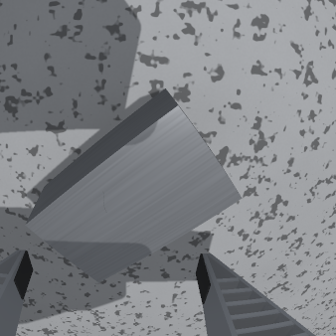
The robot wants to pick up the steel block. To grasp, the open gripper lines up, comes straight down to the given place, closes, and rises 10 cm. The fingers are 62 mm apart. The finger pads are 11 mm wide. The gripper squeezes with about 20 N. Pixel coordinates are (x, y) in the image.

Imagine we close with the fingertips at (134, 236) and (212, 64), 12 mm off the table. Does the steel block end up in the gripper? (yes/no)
no
